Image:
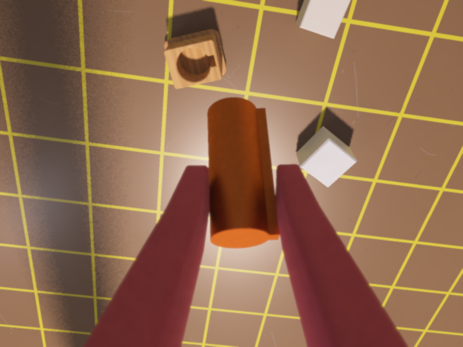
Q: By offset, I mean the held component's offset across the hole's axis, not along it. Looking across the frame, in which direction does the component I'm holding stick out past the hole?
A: To the right.
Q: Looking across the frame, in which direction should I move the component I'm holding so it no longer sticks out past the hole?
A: To the left.
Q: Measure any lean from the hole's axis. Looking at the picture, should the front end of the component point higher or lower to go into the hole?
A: lower
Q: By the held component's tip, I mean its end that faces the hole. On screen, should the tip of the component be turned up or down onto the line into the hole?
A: down
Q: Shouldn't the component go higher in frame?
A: No
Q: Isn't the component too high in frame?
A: Yes
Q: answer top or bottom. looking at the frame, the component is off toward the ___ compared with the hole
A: top
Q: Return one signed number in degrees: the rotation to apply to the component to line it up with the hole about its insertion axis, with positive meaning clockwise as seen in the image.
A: -11
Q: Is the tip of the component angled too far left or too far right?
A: Too far left
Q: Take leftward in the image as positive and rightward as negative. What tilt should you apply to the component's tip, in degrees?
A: -3°
